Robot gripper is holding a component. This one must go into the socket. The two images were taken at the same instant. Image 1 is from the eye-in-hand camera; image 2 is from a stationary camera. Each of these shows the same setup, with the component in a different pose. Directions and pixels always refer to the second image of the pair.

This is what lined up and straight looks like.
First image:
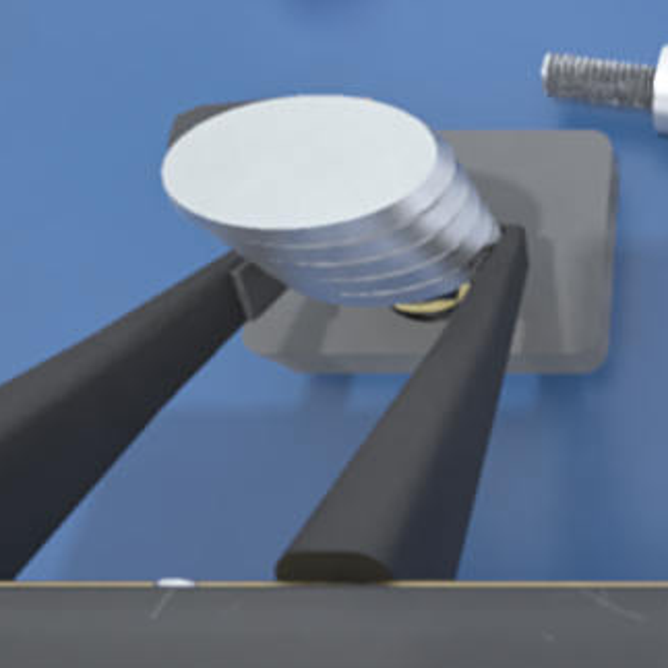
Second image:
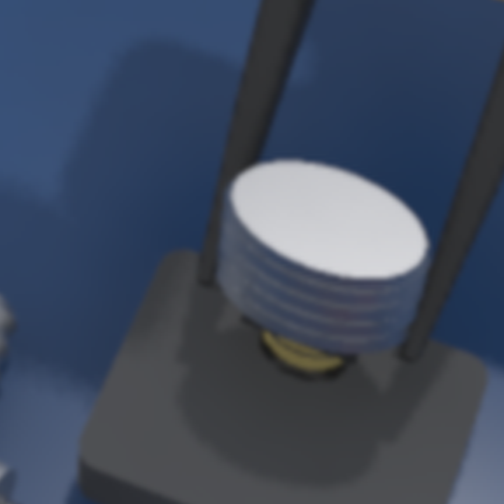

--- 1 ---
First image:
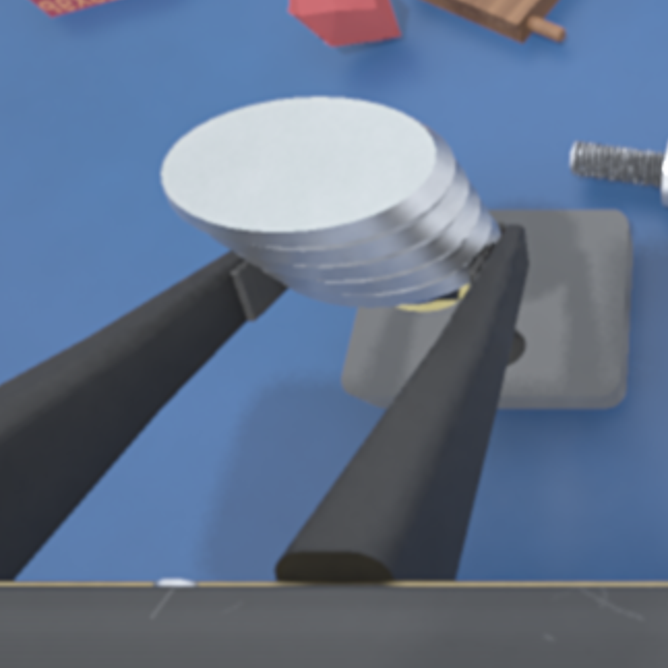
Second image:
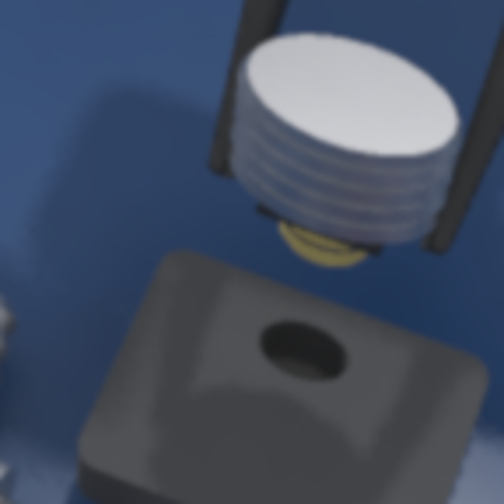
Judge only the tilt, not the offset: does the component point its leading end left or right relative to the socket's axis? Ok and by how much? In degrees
0 degrees
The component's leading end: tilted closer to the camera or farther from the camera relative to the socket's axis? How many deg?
0 degrees
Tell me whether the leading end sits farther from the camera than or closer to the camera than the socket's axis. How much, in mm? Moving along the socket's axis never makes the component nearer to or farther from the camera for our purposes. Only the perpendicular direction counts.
0.0 mm
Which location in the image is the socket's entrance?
(303, 350)

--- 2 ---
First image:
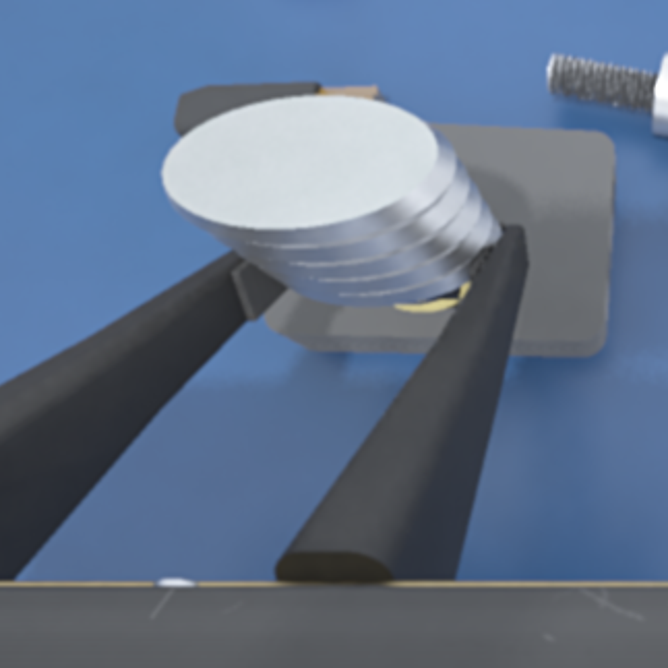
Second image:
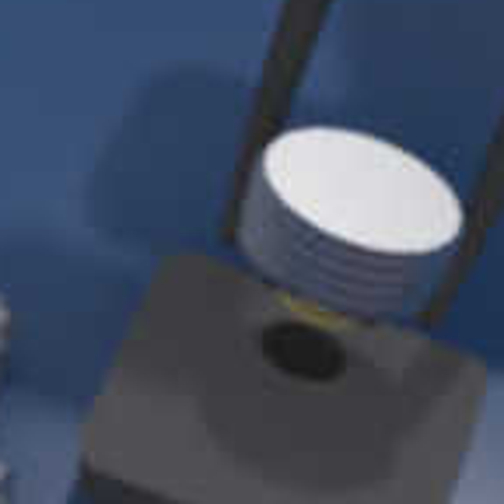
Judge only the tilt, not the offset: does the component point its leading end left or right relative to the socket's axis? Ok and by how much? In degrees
5 degrees left
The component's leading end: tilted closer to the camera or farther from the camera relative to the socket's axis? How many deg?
3 degrees farther
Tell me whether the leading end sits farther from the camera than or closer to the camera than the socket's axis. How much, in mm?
5.7 mm farther
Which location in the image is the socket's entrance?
(303, 350)

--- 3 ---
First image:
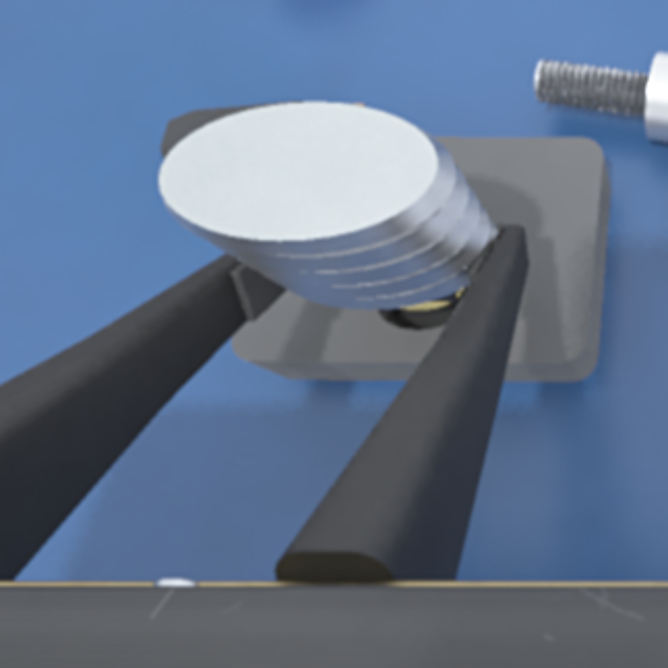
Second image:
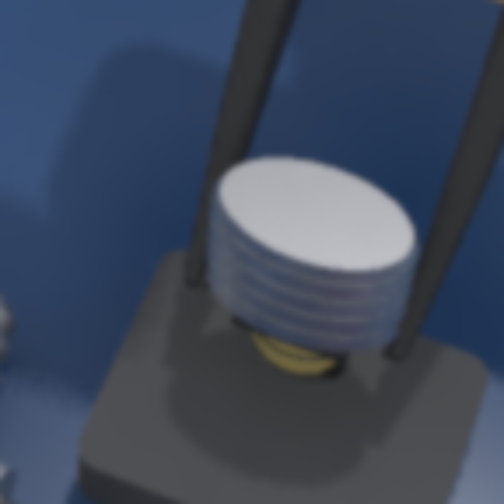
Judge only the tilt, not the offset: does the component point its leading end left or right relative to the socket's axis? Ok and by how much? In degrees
1 degree right
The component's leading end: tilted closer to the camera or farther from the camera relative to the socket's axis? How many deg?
2 degrees closer
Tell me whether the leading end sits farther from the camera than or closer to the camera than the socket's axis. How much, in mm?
1.9 mm closer
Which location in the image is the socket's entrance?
(303, 350)
